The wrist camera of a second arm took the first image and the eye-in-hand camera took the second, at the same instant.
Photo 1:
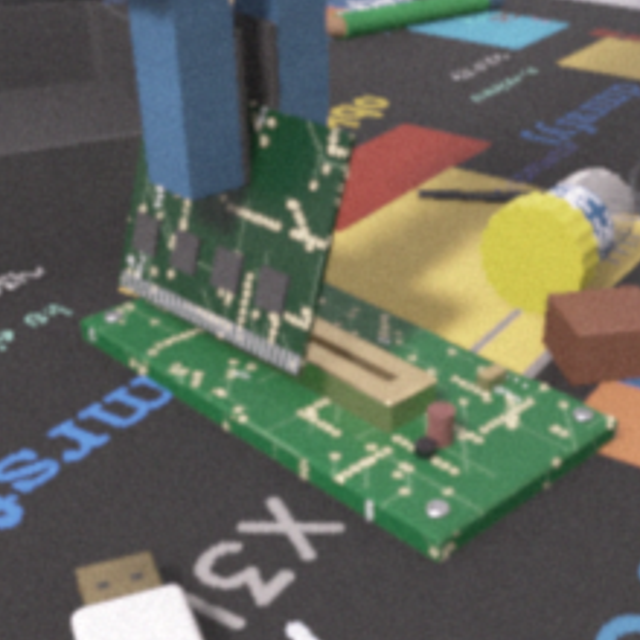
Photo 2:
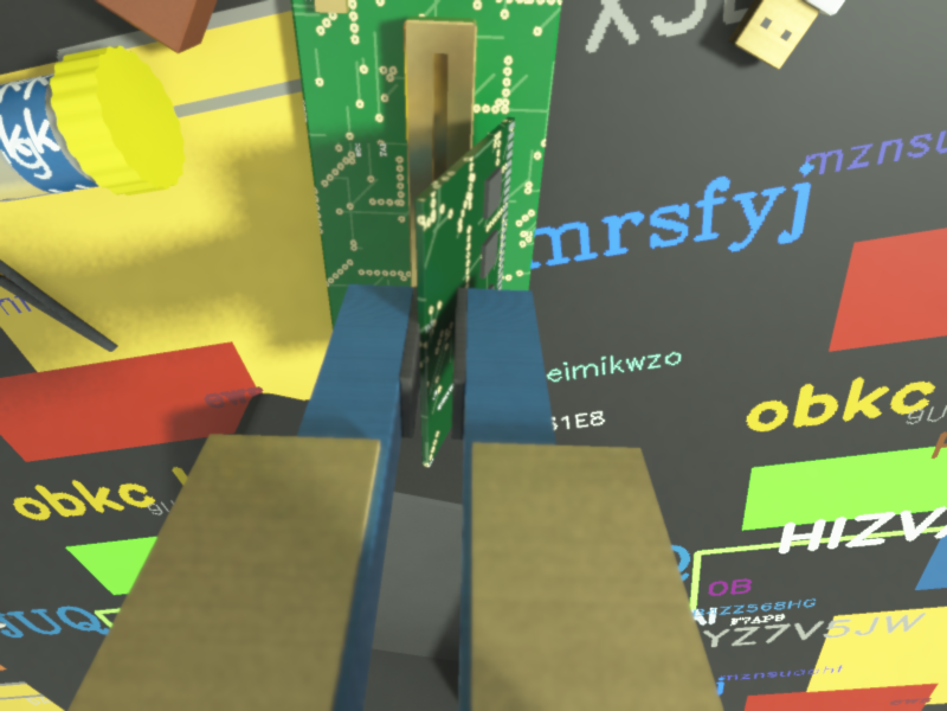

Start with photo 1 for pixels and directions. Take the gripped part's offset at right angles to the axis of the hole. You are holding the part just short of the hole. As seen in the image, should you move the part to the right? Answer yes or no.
Yes
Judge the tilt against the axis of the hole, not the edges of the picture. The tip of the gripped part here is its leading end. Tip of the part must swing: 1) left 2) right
2
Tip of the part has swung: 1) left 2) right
1
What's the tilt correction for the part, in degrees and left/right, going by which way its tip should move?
14.9° right
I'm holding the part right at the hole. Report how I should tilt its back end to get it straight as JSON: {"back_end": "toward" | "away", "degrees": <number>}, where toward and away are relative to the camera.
{"back_end": "toward", "degrees": 14.2}
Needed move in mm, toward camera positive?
-1.3 mm
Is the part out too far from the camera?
No
